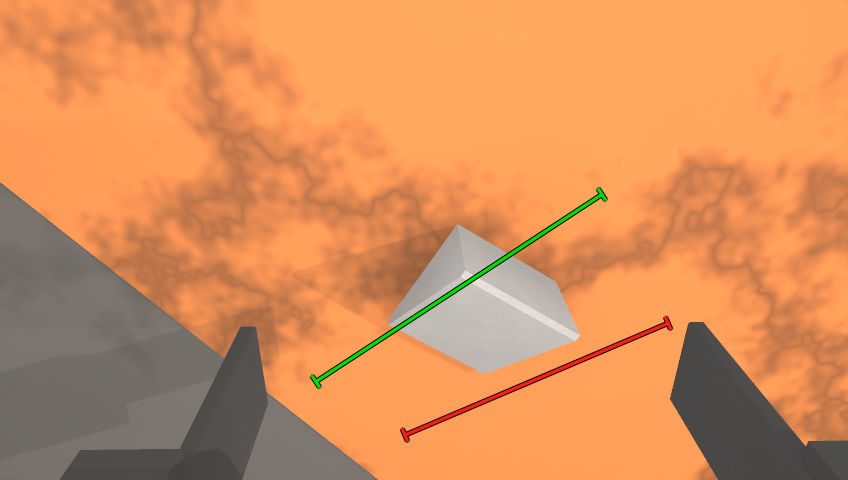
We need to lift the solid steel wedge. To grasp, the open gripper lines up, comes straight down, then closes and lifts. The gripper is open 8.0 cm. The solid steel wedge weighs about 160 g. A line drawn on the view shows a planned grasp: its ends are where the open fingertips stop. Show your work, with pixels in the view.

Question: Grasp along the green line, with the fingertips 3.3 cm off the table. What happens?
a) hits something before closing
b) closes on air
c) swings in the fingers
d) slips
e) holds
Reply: Open fingertips: (315, 381) and (601, 194)
Way in: clear.
Between the pads: nothing. They close 0.6 cm short of it.
Answer: b
